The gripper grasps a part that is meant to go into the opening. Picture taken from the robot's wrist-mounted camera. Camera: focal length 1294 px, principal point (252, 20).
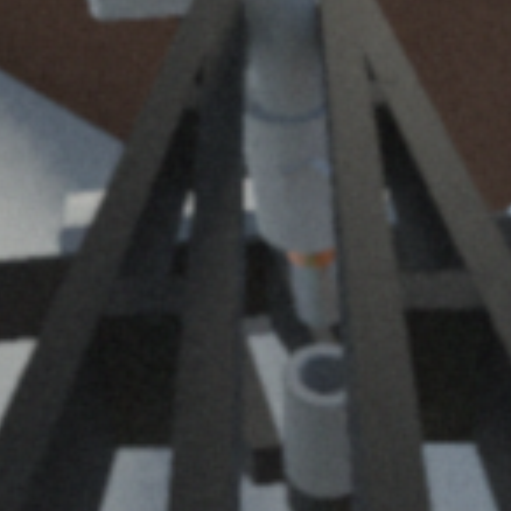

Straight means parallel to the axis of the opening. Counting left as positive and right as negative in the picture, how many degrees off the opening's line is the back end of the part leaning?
5.1°
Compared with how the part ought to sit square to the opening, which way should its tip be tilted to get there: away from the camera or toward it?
Toward it
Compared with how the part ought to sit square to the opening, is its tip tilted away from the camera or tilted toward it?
Away from the camera
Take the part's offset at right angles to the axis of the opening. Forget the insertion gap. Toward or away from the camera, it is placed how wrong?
Too much toward the camera
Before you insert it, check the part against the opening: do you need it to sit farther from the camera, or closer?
Farther
